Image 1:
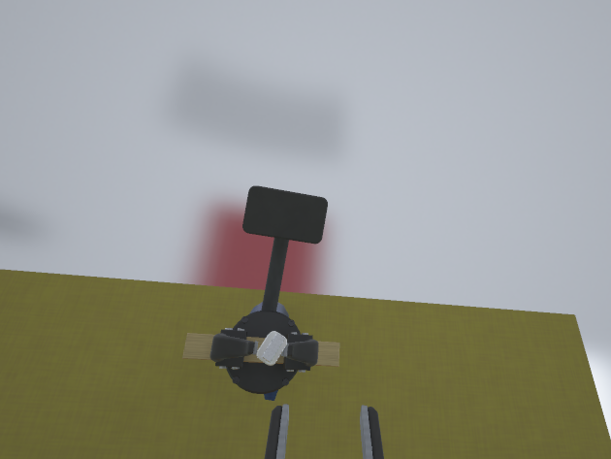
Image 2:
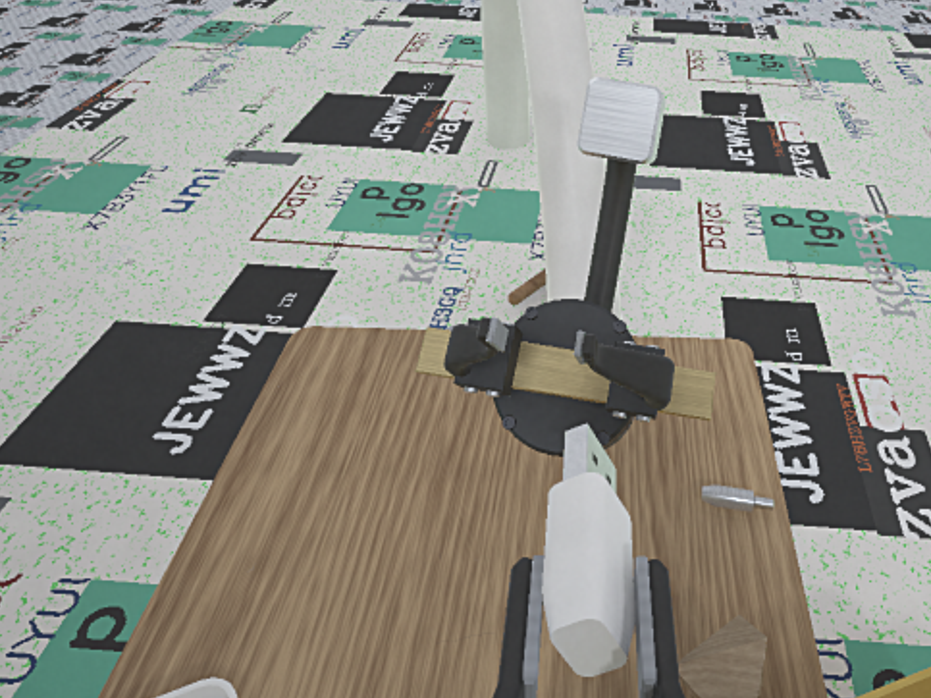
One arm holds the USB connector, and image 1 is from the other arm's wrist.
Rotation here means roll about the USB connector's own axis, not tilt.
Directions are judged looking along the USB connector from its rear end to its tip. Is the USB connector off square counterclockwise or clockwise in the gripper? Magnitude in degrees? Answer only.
28 degrees counterclockwise
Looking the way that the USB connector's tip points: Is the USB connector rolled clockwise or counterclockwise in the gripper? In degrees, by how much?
28 degrees counterclockwise
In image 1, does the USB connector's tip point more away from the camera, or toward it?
Toward
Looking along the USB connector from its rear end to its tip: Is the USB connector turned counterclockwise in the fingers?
Yes
